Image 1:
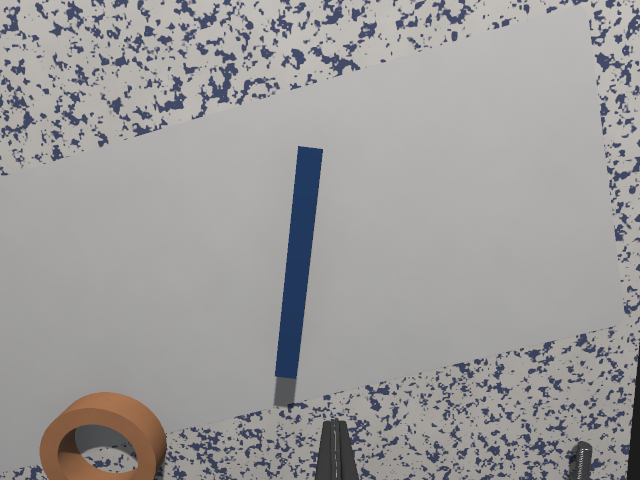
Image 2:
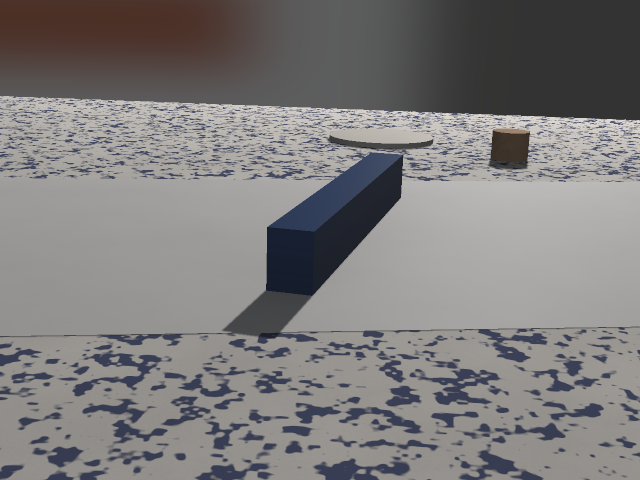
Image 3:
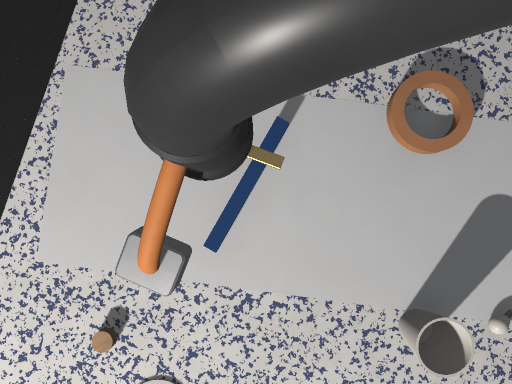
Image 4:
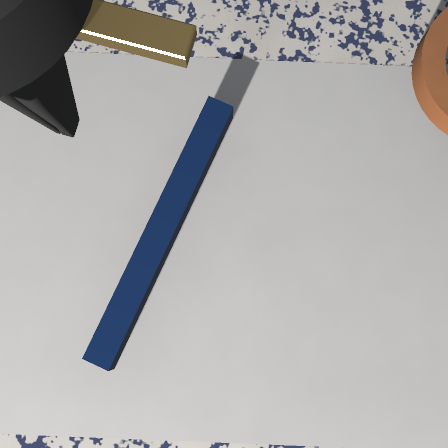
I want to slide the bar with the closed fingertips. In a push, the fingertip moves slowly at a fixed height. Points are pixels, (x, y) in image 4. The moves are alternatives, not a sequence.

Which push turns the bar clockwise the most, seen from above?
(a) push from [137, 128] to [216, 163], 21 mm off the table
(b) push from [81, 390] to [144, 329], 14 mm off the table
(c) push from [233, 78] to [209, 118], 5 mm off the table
(a)

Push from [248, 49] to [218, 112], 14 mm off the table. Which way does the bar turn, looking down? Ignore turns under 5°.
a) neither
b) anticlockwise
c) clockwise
a

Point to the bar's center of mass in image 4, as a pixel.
[161, 231]

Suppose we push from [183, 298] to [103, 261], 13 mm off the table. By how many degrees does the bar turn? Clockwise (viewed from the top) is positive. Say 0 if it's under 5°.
23

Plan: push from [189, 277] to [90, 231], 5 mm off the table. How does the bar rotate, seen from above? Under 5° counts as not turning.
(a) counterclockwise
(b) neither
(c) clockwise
c

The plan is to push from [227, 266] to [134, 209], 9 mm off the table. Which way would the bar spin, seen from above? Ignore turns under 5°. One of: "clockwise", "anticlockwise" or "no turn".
anticlockwise

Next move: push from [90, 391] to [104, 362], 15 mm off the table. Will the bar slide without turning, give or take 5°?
Yes.

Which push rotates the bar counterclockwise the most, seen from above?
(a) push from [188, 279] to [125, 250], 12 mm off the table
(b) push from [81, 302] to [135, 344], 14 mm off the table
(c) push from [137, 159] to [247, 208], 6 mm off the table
(b)
